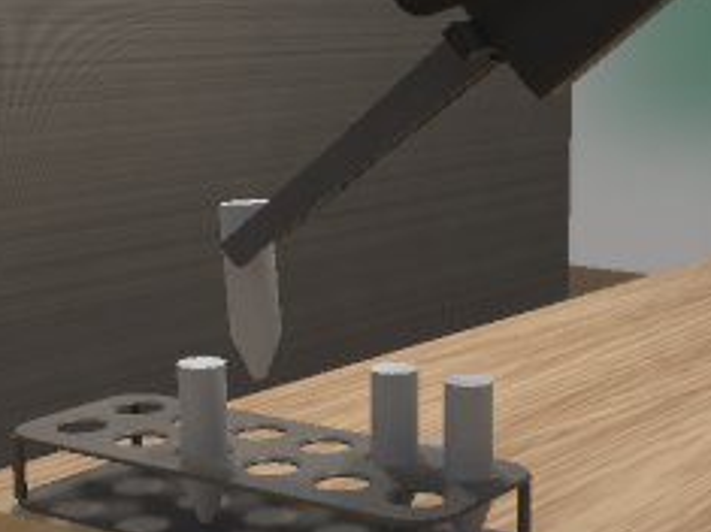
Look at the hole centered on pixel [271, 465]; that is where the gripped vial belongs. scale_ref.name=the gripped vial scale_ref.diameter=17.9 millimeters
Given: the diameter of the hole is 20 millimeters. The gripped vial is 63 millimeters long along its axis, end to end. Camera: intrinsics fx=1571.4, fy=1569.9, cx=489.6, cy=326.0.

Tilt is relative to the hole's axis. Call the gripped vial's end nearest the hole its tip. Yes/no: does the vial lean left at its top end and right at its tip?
yes
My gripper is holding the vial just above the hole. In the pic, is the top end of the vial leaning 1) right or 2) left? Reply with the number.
2
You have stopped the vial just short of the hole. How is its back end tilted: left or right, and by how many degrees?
Left, 4°
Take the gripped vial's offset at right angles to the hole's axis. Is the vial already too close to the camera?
Yes
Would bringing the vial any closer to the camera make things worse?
Yes
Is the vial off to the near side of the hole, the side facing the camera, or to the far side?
near
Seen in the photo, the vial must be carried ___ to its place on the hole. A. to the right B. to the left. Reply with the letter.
A
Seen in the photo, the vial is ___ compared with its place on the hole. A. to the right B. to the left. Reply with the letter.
B
